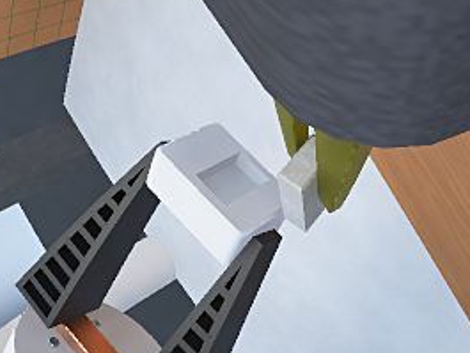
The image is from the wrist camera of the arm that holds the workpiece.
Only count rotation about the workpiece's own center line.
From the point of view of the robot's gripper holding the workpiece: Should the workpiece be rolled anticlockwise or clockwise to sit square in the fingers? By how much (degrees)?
clockwise, 21 deg
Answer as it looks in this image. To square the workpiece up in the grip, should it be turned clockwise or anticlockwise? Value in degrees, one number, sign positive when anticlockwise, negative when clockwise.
-21
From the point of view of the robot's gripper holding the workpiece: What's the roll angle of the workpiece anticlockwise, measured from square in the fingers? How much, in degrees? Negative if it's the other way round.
21
